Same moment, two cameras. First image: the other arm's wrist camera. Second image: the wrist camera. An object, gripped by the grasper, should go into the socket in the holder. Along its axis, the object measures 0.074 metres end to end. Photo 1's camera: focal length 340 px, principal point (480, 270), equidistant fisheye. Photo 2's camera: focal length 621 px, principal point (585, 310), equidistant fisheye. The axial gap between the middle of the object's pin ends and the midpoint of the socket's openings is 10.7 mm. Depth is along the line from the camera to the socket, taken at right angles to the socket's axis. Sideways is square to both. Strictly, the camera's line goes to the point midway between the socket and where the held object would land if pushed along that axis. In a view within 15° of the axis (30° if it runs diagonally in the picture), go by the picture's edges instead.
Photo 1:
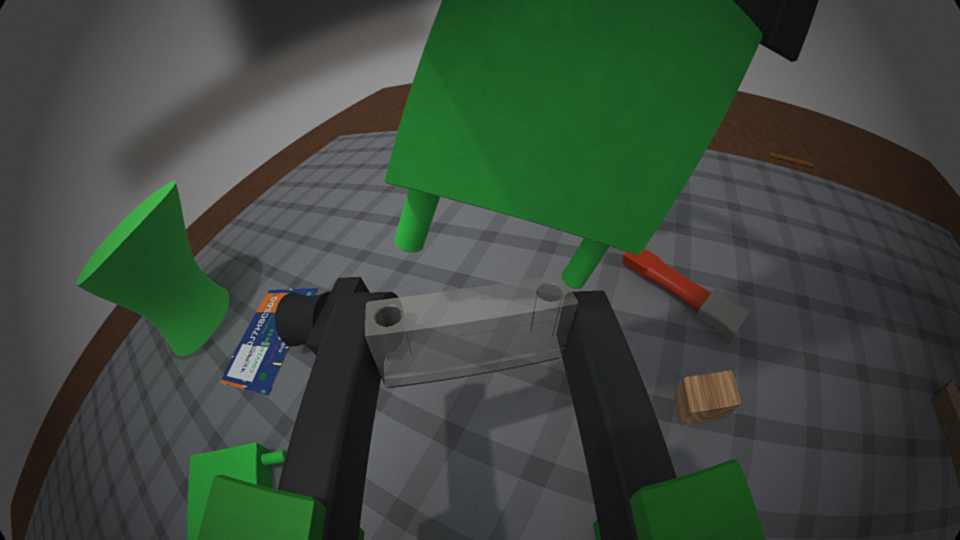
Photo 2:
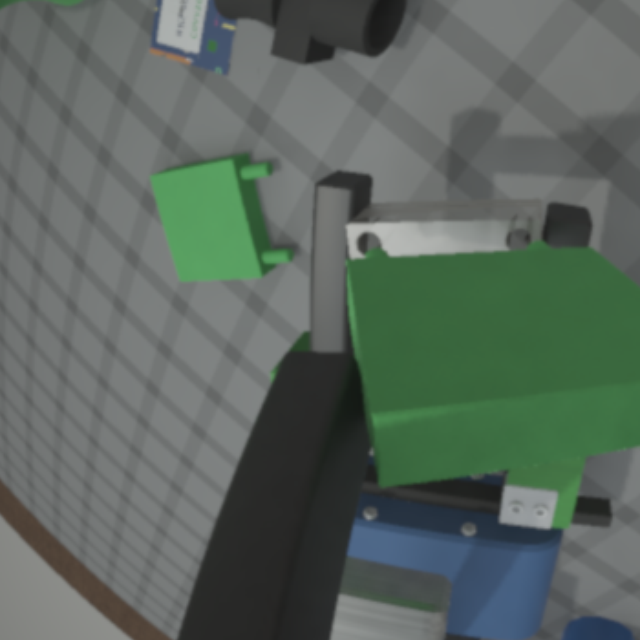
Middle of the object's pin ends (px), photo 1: (497, 265)
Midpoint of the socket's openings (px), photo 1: (471, 303)
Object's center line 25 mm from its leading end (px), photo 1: (545, 166)
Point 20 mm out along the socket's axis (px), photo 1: (470, 233)
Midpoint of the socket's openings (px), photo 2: (442, 242)
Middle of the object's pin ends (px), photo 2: (458, 254)
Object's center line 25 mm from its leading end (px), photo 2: (484, 294)
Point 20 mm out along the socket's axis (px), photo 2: (428, 269)
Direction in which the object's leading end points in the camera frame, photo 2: [-0.39, -0.41, 0.82]
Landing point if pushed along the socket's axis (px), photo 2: (464, 241)
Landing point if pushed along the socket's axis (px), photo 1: (495, 299)

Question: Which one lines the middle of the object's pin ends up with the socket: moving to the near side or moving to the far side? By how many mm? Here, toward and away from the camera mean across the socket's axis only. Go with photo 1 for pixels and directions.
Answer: Near side, 1.6 mm

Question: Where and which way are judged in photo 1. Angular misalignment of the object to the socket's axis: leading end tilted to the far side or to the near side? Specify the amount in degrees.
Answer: Near side, 2.6°

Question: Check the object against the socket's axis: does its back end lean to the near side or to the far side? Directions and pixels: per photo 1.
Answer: Far side

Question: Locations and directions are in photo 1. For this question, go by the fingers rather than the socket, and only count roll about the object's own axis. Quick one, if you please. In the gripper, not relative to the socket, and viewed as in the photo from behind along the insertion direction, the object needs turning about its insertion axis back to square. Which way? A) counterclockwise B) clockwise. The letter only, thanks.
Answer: A

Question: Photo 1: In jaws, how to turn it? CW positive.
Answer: -4.4°

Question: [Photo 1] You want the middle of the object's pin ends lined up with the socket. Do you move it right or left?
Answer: Left

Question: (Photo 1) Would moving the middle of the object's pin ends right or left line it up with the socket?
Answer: Left

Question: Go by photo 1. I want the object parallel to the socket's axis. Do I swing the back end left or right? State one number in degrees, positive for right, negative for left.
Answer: -20.2

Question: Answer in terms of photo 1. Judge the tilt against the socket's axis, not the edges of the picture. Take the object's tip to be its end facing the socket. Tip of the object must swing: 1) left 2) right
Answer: 2

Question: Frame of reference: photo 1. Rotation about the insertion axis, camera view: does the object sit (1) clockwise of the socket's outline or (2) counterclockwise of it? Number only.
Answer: 1

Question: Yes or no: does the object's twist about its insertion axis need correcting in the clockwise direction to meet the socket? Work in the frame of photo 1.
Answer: No
